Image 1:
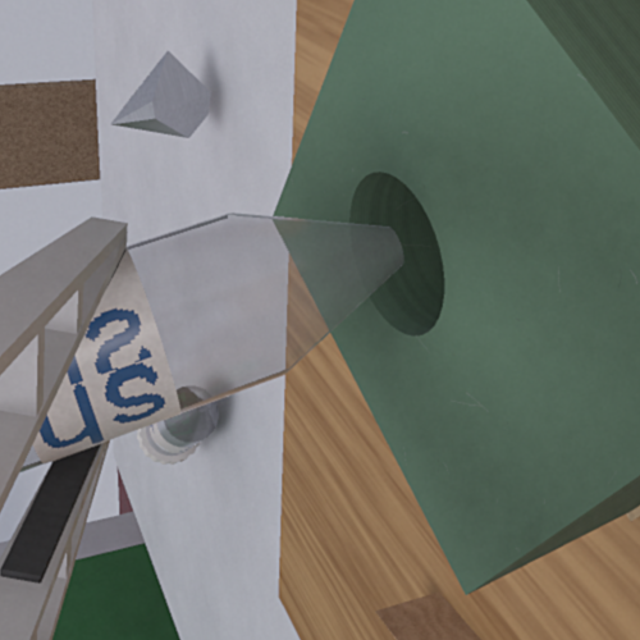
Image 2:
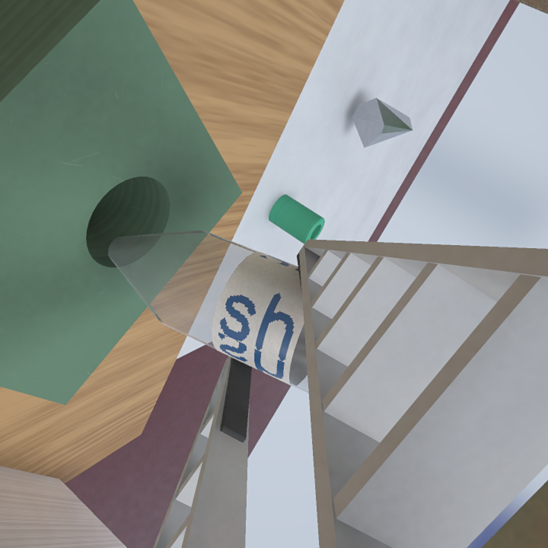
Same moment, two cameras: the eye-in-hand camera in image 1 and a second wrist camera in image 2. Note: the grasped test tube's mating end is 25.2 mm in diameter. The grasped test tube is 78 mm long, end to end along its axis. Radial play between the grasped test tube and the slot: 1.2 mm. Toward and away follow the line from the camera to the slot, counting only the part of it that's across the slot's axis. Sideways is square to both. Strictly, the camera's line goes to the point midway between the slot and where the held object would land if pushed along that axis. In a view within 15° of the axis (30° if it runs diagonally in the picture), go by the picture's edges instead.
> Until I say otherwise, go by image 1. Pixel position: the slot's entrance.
(393, 254)

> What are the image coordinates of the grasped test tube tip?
(394, 246)

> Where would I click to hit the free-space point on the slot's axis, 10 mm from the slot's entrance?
(341, 270)

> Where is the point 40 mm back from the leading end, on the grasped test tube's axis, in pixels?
(143, 332)

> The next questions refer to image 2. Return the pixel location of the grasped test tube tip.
(116, 248)

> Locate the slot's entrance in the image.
(130, 223)

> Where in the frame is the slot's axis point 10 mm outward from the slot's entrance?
(154, 240)

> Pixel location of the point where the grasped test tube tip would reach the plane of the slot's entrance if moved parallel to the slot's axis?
(107, 241)

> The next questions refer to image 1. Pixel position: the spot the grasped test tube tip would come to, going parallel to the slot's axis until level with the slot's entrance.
(416, 240)

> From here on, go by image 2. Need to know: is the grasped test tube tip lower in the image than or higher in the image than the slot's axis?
lower

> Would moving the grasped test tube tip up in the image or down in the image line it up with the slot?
up

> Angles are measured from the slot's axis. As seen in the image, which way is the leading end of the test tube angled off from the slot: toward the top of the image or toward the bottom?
bottom

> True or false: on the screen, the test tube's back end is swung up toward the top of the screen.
True

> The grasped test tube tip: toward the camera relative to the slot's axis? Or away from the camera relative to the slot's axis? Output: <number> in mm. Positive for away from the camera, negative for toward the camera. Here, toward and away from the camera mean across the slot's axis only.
-2.8

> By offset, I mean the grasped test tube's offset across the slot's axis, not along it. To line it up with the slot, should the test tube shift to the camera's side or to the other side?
the other side

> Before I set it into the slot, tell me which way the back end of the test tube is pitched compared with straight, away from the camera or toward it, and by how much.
Away from the camera by 4°

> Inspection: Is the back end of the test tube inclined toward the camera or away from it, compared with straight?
The back end is inclined 4° away from the camera.
